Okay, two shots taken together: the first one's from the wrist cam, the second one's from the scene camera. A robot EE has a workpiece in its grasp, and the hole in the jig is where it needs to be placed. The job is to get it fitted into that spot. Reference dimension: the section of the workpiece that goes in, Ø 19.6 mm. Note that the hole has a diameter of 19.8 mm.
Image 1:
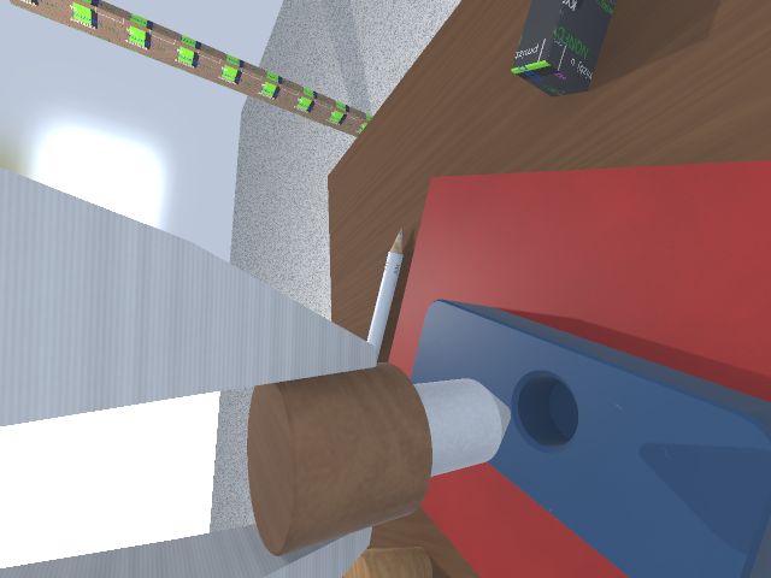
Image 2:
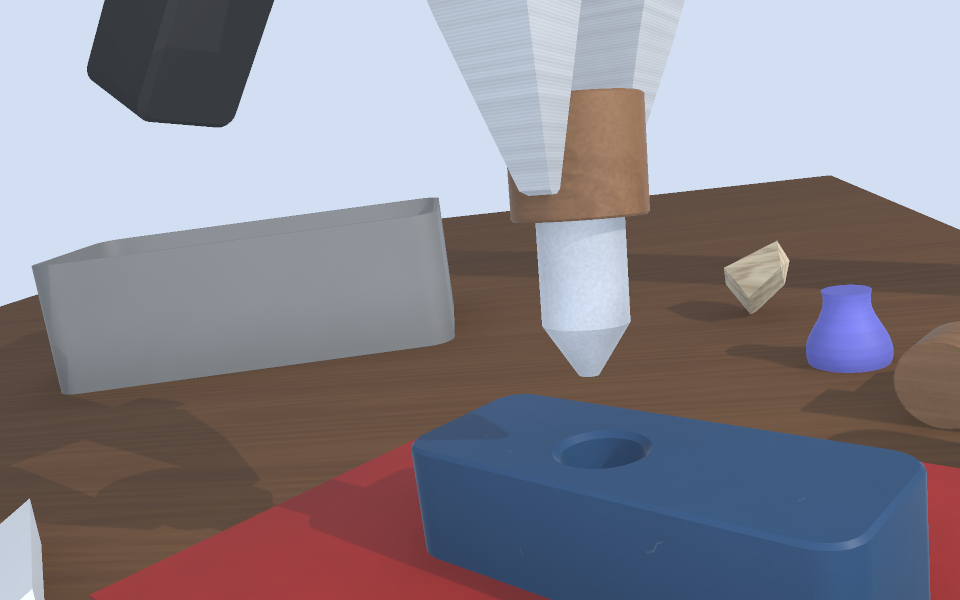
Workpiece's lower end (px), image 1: x=504, y=413
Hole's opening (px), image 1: x=542, y=410
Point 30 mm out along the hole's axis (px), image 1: x=466, y=414
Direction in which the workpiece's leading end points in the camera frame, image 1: [0.85, 0.05, 0.53]
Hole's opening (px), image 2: x=601, y=448
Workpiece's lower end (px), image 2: x=589, y=374
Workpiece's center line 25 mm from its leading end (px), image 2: x=582, y=263
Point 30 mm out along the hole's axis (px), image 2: x=588, y=321
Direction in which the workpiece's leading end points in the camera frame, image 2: [0.07, 0.99, 0.13]
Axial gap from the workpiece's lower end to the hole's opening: 17.6 mm
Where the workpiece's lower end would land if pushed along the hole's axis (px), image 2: x=597, y=448
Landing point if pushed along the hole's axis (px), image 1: x=546, y=411

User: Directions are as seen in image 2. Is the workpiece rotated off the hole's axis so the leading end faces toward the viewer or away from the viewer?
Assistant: Toward

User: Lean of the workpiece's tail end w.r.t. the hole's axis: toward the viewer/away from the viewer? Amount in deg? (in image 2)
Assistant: 4.6° away

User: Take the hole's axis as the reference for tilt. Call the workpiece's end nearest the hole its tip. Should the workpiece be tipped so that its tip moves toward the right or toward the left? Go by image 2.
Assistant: Its tip should move toward the right.

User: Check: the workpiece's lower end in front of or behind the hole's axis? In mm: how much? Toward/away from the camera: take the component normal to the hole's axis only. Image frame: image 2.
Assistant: 0.4 mm behind
